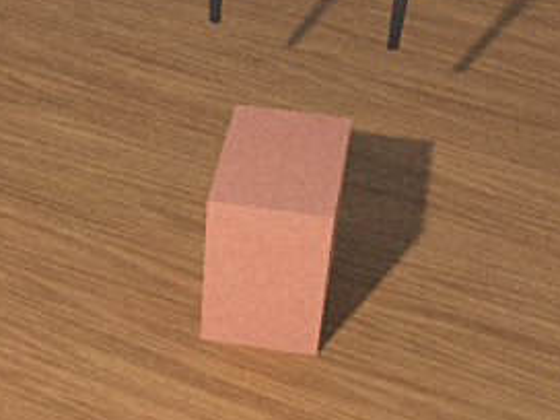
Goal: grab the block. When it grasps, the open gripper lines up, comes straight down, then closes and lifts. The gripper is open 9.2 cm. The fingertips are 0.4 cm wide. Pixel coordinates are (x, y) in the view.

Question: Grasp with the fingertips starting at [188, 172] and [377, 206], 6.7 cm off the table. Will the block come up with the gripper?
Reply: Yes.
